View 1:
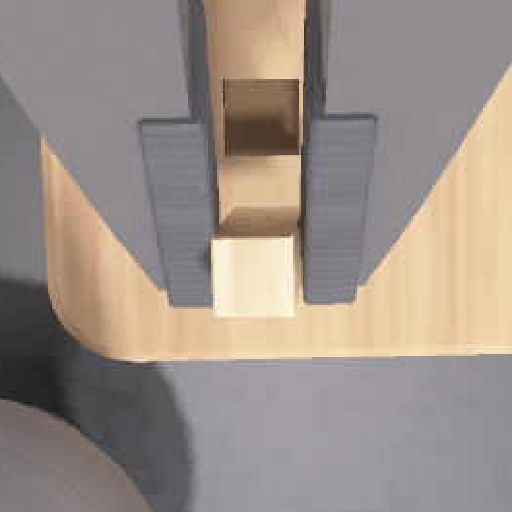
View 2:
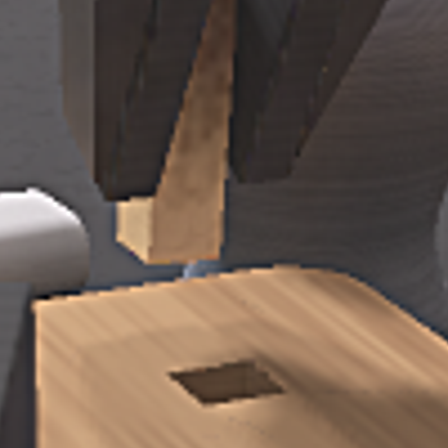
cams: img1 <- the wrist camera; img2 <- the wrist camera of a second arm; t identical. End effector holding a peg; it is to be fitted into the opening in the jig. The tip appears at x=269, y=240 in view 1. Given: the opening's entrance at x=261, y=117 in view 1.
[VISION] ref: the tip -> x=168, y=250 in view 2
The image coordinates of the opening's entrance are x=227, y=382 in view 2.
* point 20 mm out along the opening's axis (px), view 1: x=262, y=125
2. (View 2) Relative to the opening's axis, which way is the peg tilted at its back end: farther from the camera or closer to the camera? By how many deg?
farther, 1 degree
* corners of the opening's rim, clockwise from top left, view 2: x=167, y=373, x=249, y=360, x=288, y=391, x=204, y=405
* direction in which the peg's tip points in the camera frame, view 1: [0.03, -0.18, 0.98]
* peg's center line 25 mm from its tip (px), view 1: x=255, y=269
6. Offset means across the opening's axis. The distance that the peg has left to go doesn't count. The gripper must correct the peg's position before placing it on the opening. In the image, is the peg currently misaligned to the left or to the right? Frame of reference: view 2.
To the left
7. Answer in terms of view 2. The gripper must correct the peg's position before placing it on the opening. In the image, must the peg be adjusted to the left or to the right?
To the right
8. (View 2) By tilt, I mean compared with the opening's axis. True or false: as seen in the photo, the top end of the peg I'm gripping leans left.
False
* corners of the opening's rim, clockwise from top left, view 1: x=222, y=80, x=298, y=78, x=299, y=154, x=224, y=156
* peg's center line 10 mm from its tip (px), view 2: x=174, y=151
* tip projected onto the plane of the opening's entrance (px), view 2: x=167, y=336
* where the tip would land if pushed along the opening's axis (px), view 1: x=268, y=231
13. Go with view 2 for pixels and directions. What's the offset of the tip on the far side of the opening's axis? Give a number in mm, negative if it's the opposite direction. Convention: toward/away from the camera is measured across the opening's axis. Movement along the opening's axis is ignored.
11.7
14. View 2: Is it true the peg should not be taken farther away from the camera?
Yes
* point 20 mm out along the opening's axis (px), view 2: x=230, y=180
